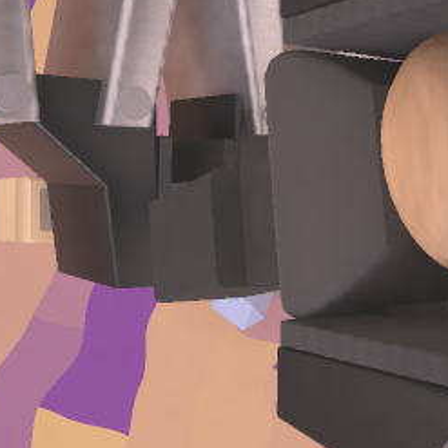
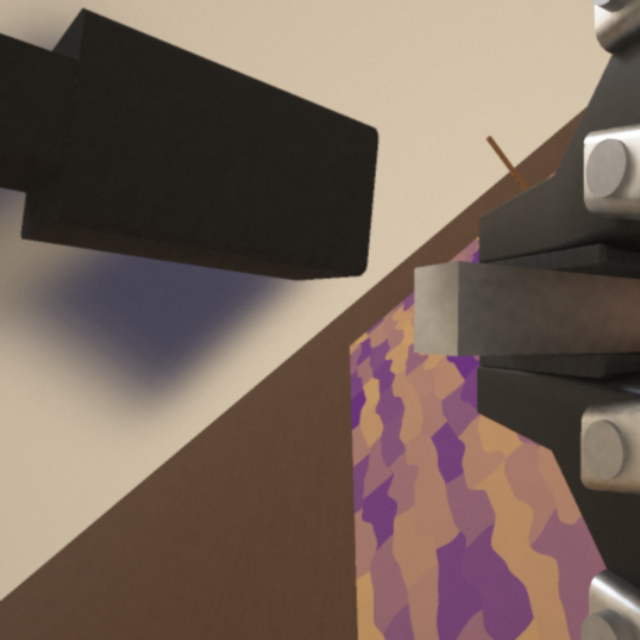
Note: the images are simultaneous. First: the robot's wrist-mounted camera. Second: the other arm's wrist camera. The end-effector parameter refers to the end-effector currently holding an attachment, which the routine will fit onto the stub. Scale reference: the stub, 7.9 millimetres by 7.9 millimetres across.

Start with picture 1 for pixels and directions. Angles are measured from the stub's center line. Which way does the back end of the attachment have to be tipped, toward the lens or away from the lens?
Away from the lens
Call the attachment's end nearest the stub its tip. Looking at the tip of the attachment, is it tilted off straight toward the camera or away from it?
Away
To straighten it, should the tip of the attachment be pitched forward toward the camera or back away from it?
The tip should be pitched forward toward the camera.
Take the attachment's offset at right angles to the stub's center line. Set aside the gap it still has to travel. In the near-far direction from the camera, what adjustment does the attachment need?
Move it farther from the camera.
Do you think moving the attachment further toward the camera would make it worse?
Yes
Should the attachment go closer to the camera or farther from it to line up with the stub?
Farther
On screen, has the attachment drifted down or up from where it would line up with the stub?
Down
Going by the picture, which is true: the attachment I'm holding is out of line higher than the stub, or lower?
lower
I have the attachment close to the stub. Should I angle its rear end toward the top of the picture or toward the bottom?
Bottom
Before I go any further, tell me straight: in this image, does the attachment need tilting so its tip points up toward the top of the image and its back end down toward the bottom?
Yes
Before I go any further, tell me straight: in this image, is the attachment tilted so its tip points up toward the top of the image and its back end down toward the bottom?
No
